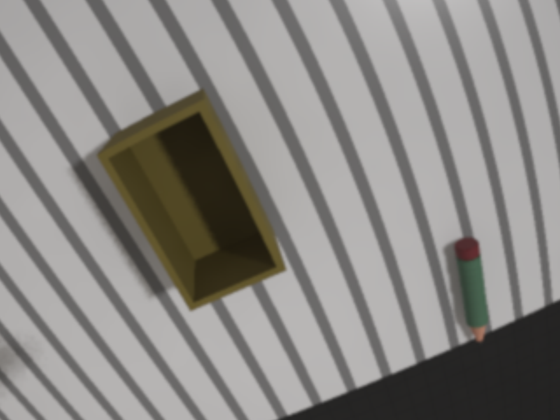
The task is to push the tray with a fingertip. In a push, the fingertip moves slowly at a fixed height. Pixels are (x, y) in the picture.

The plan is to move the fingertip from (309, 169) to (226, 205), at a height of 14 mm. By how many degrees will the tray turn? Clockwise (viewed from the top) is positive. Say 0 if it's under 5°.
28

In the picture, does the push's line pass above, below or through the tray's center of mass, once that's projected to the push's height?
Below it

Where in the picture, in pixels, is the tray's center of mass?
(196, 193)

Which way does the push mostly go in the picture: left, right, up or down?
left
